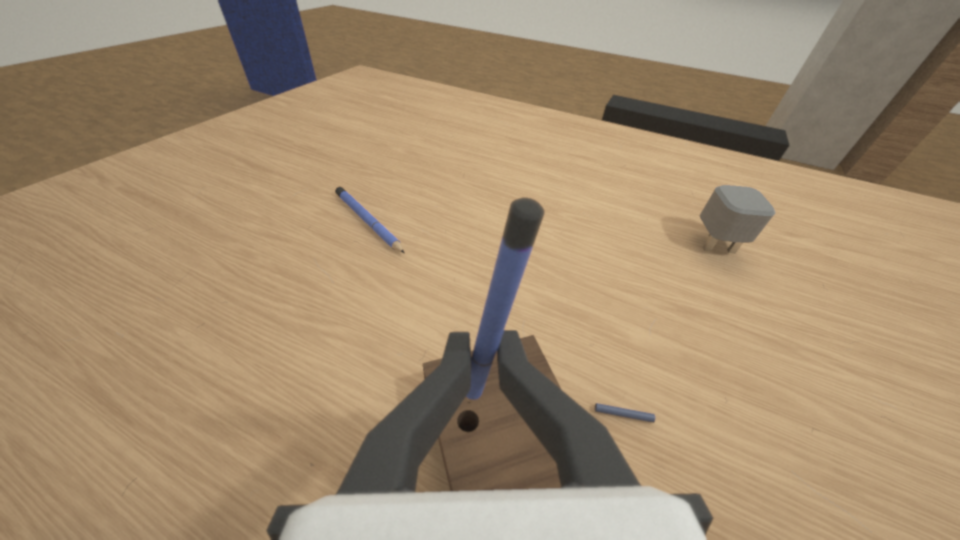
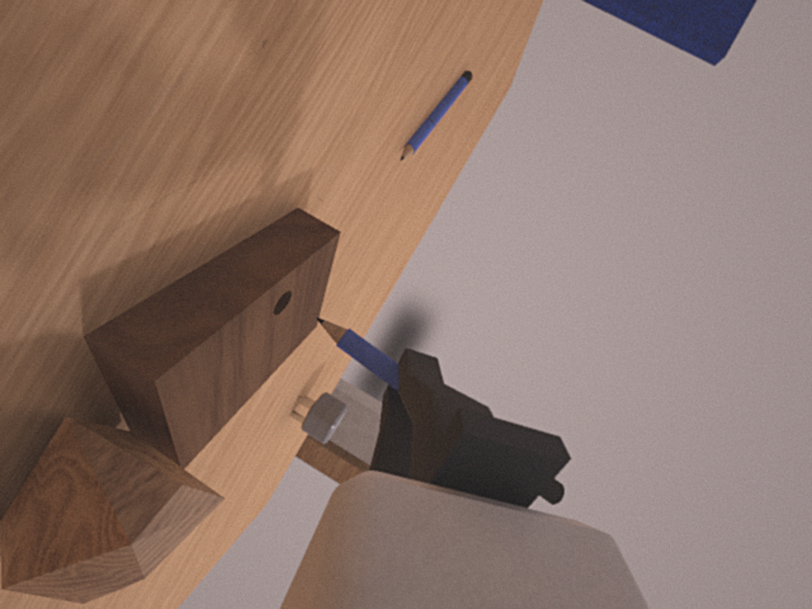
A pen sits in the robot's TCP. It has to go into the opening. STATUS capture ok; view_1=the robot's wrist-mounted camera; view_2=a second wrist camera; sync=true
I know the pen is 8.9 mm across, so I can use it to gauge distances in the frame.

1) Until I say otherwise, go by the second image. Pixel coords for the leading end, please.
(317, 318)

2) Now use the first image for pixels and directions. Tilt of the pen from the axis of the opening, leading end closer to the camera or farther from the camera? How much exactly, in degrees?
farther, 1.3 degrees

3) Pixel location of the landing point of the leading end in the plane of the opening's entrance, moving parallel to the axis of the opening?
(468, 414)

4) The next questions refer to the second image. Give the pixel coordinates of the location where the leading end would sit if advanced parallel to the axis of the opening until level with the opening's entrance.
(287, 300)

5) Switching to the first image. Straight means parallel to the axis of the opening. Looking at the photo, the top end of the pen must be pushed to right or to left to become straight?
left

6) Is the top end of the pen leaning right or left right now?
Right

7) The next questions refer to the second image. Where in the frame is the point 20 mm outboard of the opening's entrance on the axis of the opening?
(325, 328)

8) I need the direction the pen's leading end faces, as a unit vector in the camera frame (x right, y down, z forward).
[-0.81, -0.58, 0.05]

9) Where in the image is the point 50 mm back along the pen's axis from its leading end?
(417, 391)

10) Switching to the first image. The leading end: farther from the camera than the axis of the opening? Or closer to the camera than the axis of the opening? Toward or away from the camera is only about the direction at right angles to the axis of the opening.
farther

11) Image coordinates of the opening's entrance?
(468, 420)

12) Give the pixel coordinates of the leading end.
(469, 402)

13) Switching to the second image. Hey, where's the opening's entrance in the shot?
(282, 302)

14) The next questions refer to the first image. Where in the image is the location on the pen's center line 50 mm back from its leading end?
(485, 348)

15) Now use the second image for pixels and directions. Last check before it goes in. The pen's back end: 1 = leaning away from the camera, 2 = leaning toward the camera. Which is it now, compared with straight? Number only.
1

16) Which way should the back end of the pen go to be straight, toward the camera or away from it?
Toward the camera, by 2.0°.

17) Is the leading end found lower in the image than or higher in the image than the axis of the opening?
higher

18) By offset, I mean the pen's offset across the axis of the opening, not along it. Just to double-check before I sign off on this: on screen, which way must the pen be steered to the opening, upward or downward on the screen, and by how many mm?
Downward, 1.7 mm
